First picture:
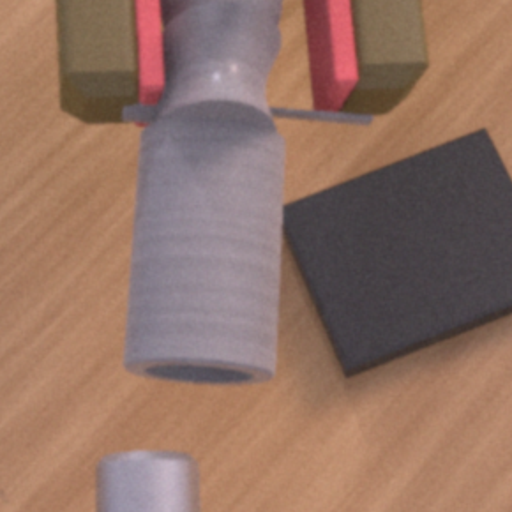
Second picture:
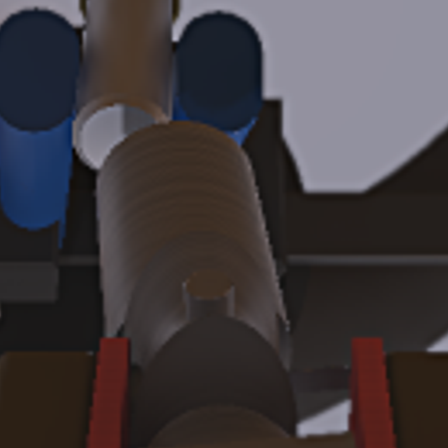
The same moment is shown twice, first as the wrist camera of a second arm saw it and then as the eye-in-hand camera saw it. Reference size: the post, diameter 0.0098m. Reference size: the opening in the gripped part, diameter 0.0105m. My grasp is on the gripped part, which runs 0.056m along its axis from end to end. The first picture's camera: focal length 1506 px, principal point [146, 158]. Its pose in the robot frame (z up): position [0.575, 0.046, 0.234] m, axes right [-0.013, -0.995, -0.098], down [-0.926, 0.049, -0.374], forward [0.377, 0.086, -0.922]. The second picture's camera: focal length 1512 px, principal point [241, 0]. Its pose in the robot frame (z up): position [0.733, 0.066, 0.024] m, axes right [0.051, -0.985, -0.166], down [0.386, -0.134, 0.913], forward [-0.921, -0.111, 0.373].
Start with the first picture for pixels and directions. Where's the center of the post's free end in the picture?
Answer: [146, 455]
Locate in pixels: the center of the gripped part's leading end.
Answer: [198, 374]
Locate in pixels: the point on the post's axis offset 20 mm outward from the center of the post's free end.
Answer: [142, 248]
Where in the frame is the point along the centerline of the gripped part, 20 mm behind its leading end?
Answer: [210, 174]
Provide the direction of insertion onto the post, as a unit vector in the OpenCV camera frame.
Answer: [0.02, 0.96, -0.29]
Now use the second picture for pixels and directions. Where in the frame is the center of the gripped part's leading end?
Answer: [174, 185]
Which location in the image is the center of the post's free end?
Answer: [121, 140]
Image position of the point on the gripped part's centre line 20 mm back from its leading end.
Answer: [196, 328]
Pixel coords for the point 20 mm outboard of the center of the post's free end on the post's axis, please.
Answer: [113, 269]
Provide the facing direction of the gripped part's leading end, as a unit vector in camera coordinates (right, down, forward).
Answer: [-0.13, -0.47, 0.87]
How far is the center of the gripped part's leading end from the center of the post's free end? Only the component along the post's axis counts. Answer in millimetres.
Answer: 7.6 mm
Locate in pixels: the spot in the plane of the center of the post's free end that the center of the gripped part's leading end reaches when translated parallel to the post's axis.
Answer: [174, 140]
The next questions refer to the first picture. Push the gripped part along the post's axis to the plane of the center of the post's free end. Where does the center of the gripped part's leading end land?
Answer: [201, 454]
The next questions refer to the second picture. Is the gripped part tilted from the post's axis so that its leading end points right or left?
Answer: left
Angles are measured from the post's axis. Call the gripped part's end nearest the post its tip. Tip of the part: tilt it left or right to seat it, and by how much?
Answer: Right by 5°
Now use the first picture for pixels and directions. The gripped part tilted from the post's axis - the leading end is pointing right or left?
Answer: left
